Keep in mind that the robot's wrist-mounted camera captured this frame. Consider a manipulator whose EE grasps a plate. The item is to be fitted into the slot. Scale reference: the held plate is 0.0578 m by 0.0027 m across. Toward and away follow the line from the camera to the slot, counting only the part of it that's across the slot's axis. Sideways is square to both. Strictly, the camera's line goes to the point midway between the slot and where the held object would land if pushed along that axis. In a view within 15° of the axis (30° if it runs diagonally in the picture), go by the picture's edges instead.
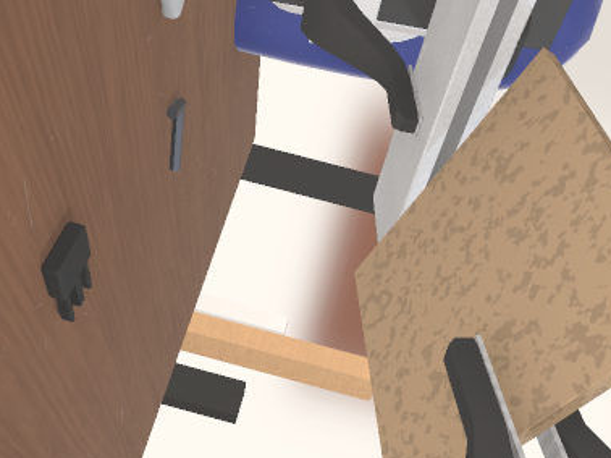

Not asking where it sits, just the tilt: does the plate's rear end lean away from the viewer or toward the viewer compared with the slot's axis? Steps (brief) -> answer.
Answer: If it were straight, the plate would be seen about 35° from end-on
It's seen about 36° from end-on
Its rear end leans 36 - 35 = 1° away from the viewer, so its leading end points toward the viewer
=> away

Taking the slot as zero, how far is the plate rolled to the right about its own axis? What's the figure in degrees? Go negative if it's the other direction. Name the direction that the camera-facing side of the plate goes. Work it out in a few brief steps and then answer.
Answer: Across its leading end, its midline runs from (358, 273) to (548, 50)
Matched to the slot, that would run from (396, 283) to (499, 31)
So it's rolled about 20° to the right
=> +20

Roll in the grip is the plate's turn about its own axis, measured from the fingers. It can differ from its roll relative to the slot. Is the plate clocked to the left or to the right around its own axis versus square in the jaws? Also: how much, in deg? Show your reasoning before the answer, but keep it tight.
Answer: Across its leading end, its midline runs from (358, 273) to (548, 50)
Square in the fingers, that would run from (410, 283) to (480, 29)
So it's rolled about 27° to the right
=> right, 27 degrees

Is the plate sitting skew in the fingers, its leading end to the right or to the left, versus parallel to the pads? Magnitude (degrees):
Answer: right, 1 degree

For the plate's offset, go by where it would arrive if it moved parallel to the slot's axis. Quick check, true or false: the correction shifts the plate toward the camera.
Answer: True

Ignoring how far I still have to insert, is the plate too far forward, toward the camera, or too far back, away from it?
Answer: It's too far back.
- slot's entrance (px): (448, 150)
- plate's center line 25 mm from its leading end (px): (464, 257)
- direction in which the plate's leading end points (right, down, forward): [-0.01, -0.78, 0.62]
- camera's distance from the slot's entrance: 14.3 cm
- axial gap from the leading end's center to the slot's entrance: 2.9 mm
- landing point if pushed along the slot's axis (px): (437, 170)
